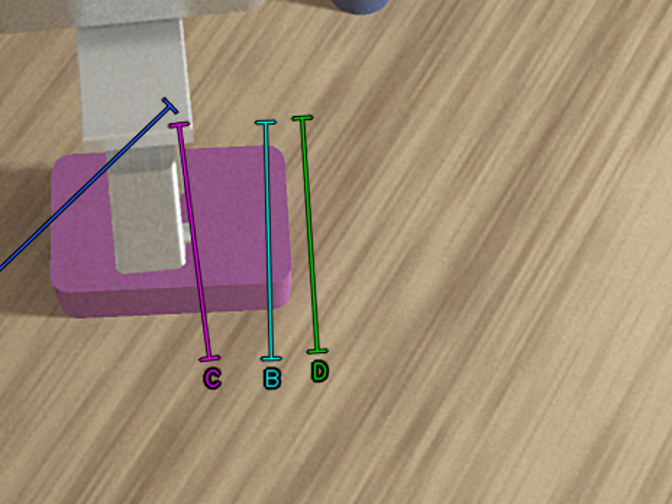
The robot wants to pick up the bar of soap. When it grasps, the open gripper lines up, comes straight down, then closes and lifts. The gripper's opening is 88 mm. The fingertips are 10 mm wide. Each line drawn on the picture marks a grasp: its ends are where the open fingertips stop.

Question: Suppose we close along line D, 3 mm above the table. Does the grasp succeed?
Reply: No.
